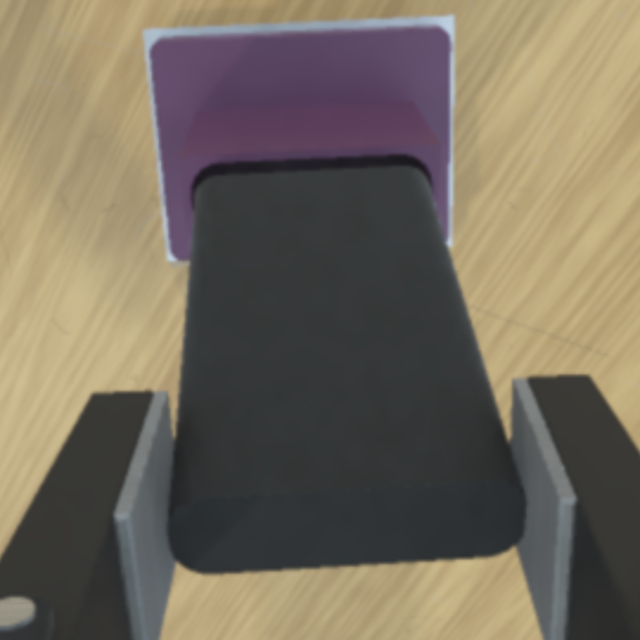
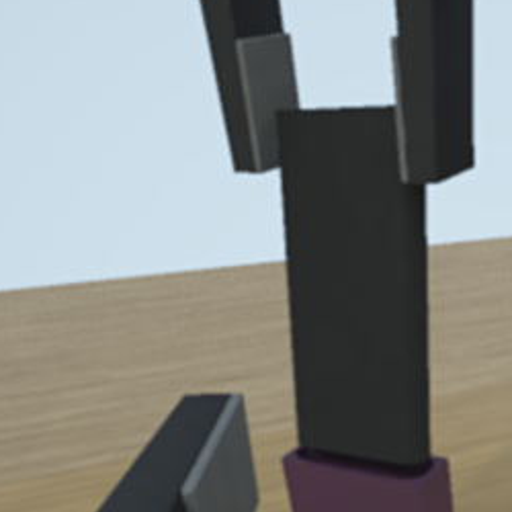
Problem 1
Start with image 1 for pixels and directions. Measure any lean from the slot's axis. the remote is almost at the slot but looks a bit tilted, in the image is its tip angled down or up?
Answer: its tip is angled up.

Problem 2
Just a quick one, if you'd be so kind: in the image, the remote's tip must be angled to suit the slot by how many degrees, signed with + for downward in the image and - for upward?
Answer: +11°
